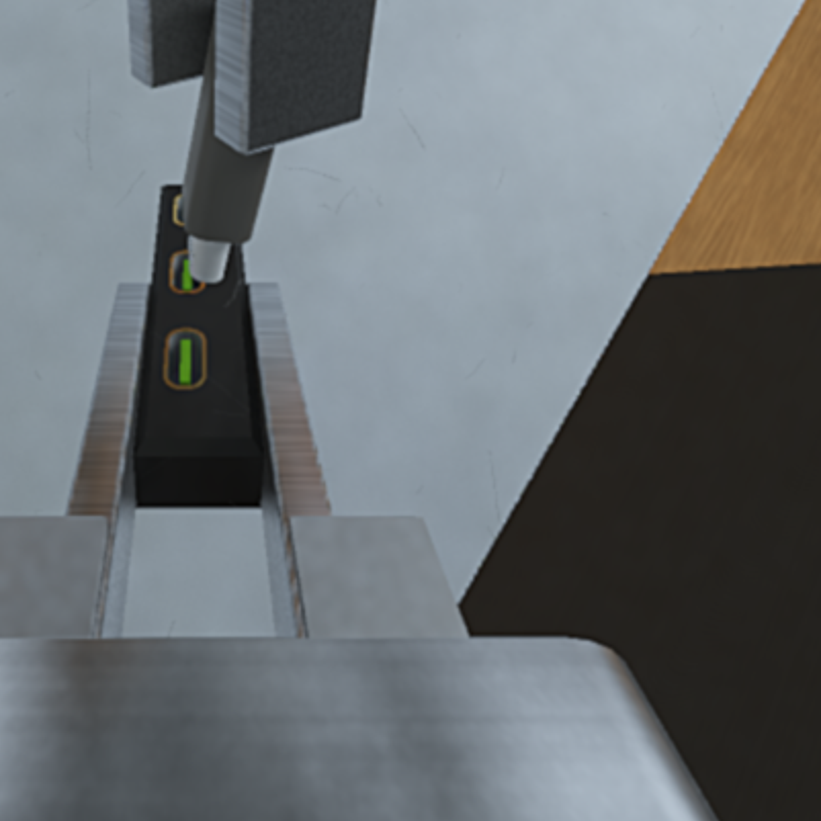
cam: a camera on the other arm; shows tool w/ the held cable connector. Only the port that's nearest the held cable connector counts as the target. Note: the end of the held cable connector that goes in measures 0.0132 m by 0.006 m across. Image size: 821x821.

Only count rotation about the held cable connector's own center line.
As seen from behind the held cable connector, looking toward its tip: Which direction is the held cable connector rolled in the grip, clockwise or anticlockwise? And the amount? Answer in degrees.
28 degrees clockwise
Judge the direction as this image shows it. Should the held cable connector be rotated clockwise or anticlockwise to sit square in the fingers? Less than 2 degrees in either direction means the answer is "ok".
Anticlockwise
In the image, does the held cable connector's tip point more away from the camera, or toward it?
Away
